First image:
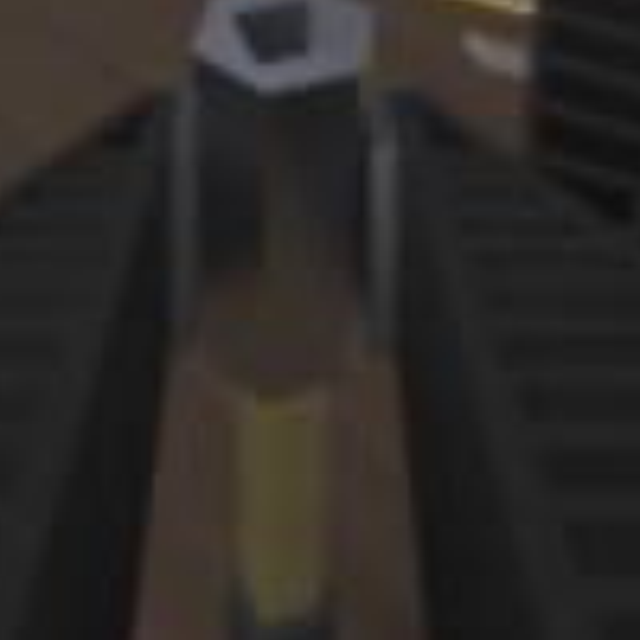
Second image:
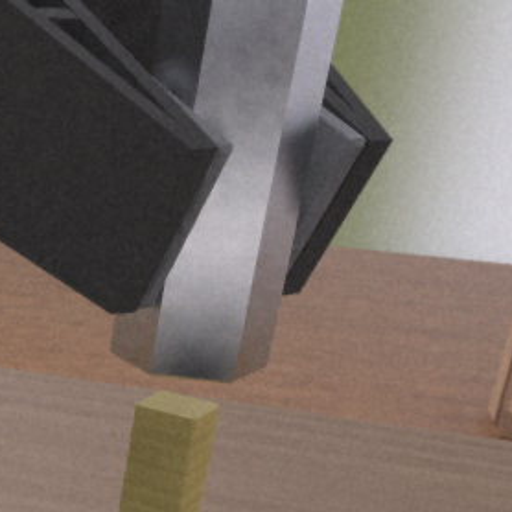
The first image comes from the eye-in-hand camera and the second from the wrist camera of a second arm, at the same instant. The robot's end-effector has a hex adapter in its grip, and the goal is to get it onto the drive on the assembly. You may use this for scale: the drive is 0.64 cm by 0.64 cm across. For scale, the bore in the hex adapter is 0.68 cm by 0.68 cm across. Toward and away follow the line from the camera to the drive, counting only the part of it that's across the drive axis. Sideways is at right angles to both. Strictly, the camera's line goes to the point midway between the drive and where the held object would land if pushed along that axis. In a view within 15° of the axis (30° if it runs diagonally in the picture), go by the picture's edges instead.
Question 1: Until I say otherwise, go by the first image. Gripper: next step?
Turn the hex adapter 4 deg anticlockwise, as seen from its tail end. Then push it straight on.
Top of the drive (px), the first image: (282, 374)
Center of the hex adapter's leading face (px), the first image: (282, 338)
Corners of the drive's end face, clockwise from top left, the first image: (236, 359), (300, 337), (329, 389), (263, 413)
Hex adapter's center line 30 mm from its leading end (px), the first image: (284, 75)
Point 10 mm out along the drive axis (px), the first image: (283, 296)
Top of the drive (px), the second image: (177, 404)
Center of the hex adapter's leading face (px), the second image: (186, 361)
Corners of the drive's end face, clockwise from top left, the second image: (134, 404), (161, 390), (221, 404), (195, 420)
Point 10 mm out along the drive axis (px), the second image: (195, 307)
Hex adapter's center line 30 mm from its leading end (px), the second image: (245, 36)
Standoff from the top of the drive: 4.6 mm
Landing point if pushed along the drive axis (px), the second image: (178, 404)
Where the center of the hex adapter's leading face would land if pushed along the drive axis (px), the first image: (282, 373)
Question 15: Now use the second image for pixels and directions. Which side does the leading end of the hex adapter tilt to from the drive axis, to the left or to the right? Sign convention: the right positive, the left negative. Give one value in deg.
0
